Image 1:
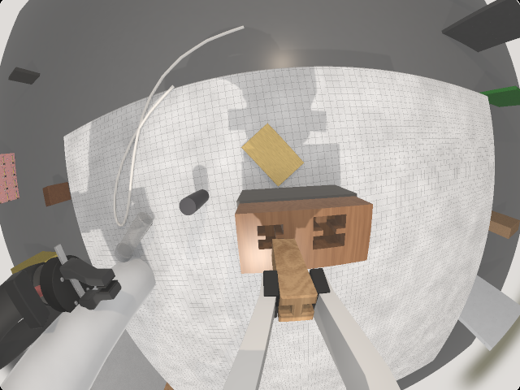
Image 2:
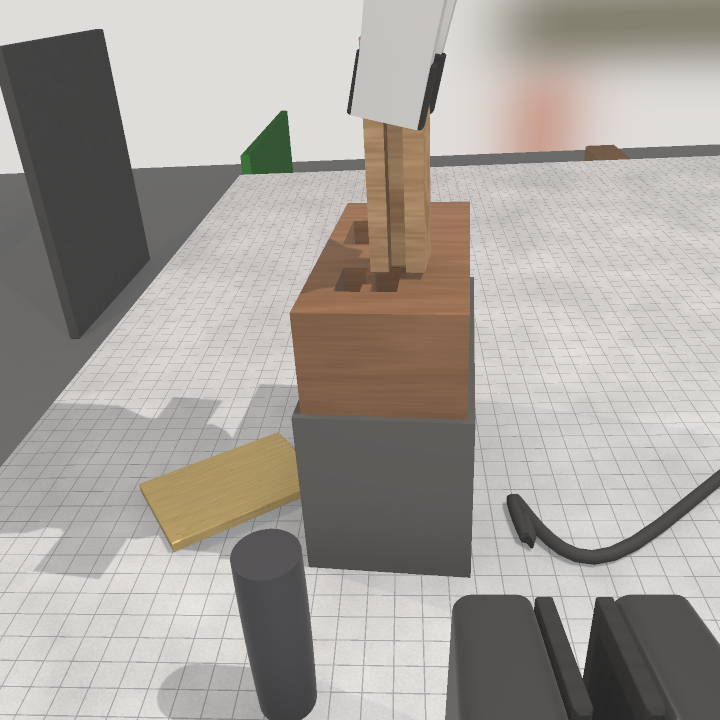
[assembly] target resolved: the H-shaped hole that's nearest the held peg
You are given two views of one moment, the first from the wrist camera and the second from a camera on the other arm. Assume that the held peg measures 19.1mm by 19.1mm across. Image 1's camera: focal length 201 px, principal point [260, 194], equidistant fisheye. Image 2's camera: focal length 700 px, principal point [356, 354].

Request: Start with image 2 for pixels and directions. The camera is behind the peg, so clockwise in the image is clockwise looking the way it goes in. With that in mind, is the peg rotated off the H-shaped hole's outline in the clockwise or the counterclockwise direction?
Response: It's rotated off in the clockwise direction.

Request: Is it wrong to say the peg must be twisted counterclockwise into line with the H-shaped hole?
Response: No

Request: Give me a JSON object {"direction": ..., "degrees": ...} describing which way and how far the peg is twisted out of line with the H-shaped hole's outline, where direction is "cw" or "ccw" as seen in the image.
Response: {"direction": "cw", "degrees": 4}

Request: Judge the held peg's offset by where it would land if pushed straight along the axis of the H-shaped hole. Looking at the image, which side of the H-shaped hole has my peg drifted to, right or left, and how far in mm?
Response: Right, 11.8 mm

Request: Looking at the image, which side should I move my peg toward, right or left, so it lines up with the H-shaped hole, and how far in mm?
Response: Left, 11.8 mm

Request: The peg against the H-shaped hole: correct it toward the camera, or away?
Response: toward the camera

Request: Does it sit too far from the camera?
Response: Yes.

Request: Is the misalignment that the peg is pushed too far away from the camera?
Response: Yes
